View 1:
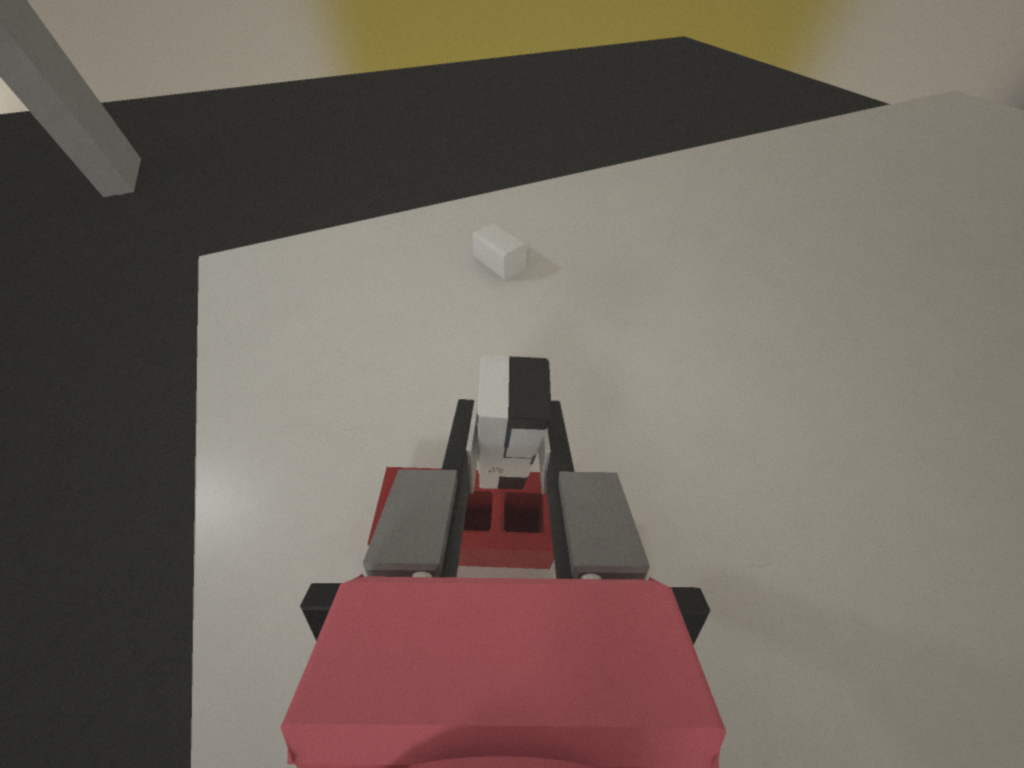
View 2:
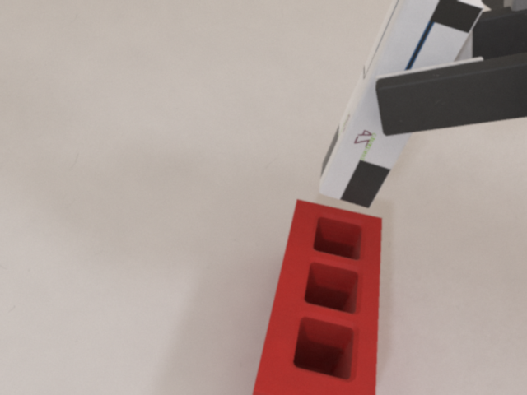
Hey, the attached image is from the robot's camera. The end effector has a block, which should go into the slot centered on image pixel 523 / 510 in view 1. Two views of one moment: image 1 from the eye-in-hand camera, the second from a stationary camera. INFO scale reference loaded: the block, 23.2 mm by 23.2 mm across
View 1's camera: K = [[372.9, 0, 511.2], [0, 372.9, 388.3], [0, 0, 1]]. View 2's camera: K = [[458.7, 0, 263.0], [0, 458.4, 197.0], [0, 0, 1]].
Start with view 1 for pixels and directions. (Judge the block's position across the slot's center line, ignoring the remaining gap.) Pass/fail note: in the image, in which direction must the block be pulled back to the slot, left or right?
Right

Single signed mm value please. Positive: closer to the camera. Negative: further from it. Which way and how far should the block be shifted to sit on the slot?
6.3

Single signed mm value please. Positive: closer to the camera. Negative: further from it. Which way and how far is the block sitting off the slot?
-6.3

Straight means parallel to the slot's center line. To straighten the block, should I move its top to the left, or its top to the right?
Top to the left

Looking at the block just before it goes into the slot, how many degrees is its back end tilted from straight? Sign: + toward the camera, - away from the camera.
+7°
